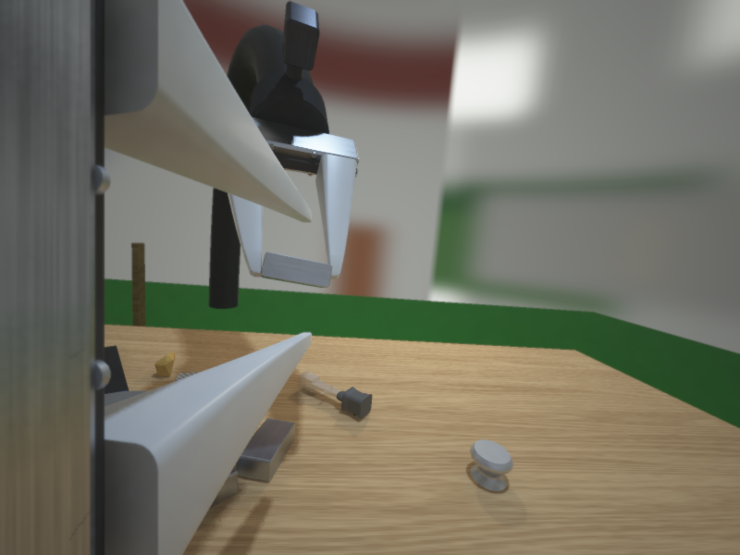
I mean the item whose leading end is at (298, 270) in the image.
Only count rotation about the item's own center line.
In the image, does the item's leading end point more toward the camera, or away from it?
Toward
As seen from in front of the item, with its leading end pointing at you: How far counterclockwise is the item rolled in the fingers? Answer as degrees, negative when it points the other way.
-8
